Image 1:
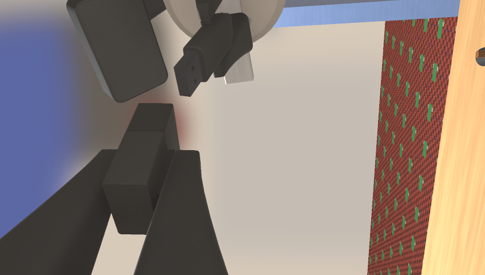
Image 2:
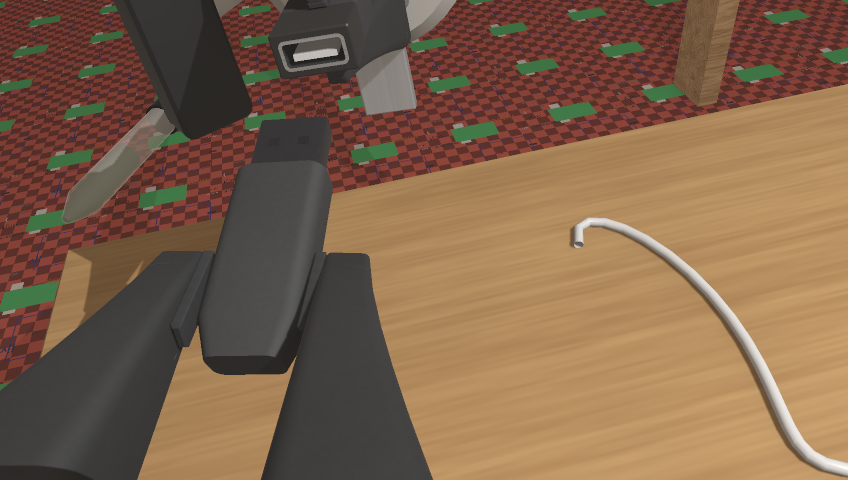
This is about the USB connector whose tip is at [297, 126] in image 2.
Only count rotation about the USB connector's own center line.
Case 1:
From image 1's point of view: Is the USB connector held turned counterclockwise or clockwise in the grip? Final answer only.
Clockwise
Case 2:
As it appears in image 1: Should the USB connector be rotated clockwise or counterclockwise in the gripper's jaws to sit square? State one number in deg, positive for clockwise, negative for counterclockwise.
-6
